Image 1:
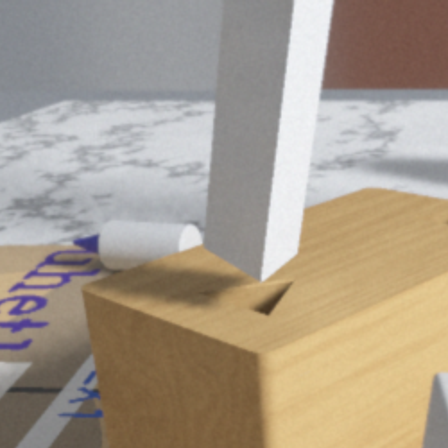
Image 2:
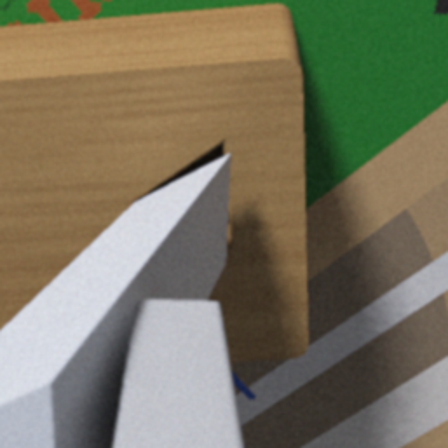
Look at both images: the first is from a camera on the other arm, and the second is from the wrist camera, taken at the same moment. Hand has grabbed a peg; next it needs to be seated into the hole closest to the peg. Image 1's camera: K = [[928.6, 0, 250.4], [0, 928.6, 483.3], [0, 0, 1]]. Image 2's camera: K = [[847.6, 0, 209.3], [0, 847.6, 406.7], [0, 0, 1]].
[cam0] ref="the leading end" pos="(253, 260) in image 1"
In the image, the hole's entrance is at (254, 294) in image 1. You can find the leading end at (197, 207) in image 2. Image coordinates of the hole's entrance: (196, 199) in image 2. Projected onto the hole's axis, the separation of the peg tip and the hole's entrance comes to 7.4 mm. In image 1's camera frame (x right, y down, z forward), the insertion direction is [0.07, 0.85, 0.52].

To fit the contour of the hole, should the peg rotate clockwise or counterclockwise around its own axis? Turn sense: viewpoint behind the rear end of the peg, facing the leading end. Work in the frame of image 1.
Counterclockwise
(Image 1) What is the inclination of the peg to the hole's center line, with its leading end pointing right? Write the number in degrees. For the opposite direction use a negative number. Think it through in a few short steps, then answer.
Leading end at (253, 260)
30 mm back along its center line: (272, 94)
If it were straight, that would be at (241, 92)
The difference has a component of 30.7 px right
At about 5.75 px/mm, that's 30.7 / 5.75 = 5.3 mm
Its rear end leans asin(5.3 / 30) = 10° that way, so its leading end points left
=> -10
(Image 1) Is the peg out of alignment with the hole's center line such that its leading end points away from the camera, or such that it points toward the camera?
Away
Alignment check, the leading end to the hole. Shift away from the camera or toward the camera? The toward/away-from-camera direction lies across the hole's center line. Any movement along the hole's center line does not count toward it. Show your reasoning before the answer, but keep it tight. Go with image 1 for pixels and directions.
Image 1: leading end at (253, 260), hole at (254, 294)
Image 2: leading end at (197, 207), hole at (196, 199)
Let g be the gap along the axis, d the offset away from image 1's camera, and s the offset to the right in image 1
s ≈ 0.4 mm
In image 1 it looks 6.4 mm out along the axis: 0.94 g + 0.34 d = 6.4
In image 2 it looks 1.3 mm out along the axis: 0.36 g + 0.82 d - 0.44 s = 1.3
Solving: g = 7.3 mm, d = -1.4 mm
=> Away
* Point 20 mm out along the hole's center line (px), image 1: (246, 191)
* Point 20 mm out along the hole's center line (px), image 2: (189, 245)
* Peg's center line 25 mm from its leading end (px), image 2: (166, 247)
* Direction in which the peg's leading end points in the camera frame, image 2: [0.16, -0.44, 0.88]
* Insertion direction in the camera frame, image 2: [0.05, -0.57, 0.82]
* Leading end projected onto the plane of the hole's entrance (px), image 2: (199, 191)
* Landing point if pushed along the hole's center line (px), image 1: (256, 297)
